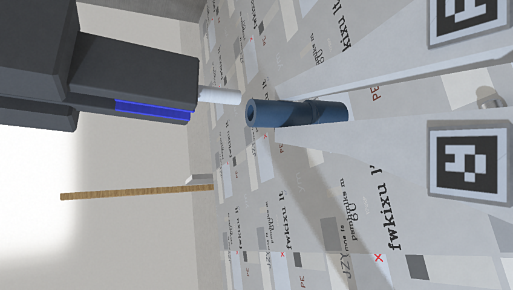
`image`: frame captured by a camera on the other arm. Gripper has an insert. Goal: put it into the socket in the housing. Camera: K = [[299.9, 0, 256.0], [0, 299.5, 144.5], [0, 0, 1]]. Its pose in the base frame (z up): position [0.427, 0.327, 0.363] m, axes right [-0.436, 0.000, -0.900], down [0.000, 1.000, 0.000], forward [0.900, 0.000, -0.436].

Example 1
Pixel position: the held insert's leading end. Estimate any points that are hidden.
(238, 97)
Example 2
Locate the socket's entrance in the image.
(250, 113)
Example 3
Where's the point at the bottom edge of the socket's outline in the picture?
(249, 121)
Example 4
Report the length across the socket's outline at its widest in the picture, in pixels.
16 px
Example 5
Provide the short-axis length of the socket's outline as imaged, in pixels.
6 px
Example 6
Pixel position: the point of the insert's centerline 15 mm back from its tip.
(202, 93)
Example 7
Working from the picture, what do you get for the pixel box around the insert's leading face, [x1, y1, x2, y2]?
[235, 90, 241, 105]
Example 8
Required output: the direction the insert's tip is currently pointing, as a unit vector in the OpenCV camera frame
[0.89, 0.04, 0.45]
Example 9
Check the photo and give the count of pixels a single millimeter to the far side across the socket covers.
0.9
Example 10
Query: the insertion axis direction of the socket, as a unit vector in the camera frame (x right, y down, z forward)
[0.91, 0.00, 0.42]
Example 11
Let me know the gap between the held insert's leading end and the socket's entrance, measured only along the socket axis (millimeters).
8.1 mm
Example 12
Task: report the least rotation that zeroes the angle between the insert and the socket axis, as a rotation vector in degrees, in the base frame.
[-2, 2, 0]
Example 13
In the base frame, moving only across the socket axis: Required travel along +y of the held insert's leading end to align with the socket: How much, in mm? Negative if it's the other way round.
5.2
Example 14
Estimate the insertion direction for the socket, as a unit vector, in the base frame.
[-0.02, 0.00, -1.00]
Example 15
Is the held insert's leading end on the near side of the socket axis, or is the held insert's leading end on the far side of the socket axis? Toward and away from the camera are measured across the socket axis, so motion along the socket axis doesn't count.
near side
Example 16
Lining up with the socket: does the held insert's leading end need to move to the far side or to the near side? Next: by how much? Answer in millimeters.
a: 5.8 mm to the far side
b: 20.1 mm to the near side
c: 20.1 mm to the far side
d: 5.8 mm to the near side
a
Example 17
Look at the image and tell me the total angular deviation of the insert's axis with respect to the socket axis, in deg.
3 degrees
